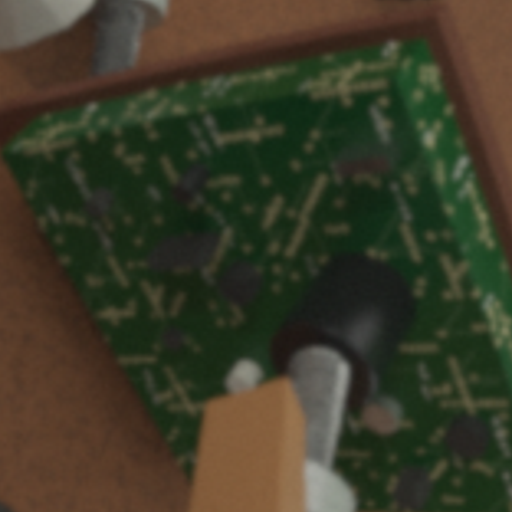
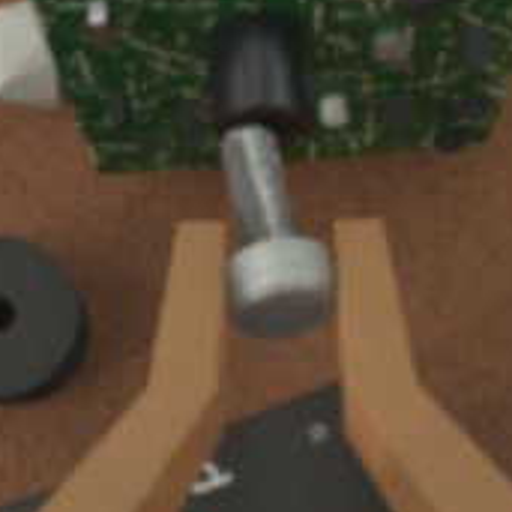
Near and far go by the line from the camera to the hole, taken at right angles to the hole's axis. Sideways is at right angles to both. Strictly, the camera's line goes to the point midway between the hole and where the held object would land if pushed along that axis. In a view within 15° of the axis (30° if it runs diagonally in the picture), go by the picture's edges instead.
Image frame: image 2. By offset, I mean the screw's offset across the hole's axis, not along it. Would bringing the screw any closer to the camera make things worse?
Yes
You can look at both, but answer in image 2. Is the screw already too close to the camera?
Yes
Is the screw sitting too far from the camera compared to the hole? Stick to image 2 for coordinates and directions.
No
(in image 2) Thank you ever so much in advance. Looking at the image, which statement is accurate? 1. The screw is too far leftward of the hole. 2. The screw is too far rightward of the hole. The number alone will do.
1
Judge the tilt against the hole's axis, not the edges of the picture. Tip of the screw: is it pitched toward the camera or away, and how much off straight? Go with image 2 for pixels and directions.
Away, 13°
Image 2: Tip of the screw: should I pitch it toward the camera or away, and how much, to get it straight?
Toward, 13°
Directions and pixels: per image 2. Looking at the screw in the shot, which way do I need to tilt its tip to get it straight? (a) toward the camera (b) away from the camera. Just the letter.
a
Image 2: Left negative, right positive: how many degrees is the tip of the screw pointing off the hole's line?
-7°
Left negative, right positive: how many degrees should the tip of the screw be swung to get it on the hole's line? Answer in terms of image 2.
7°
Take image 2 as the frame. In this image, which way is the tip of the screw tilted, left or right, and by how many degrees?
Left, 7 degrees
